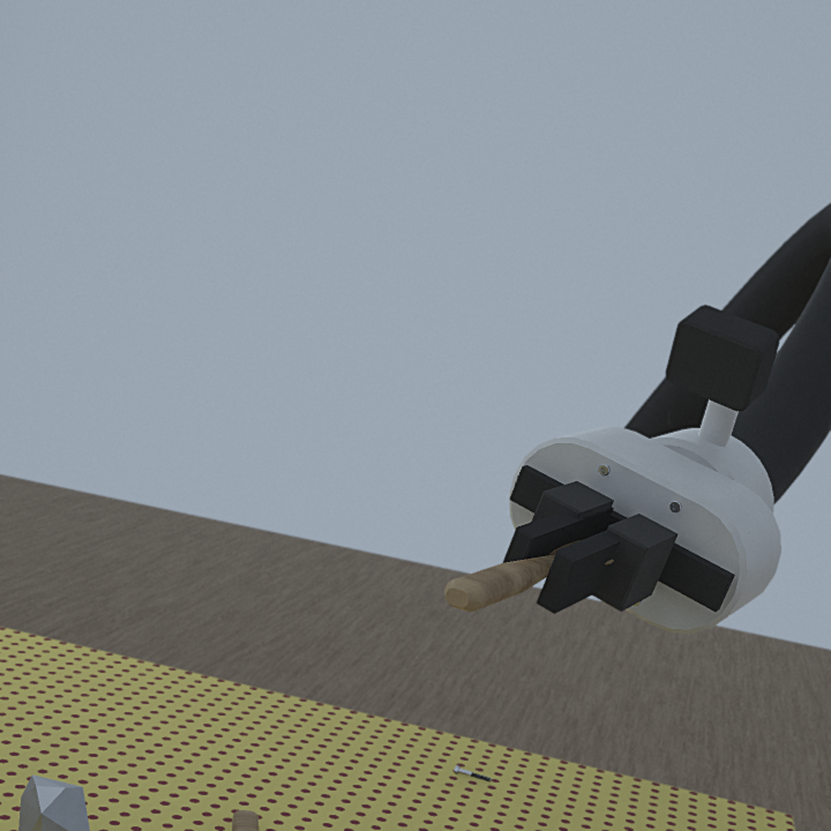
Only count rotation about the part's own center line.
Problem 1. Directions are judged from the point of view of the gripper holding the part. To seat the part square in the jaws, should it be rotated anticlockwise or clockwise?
anticlockwise
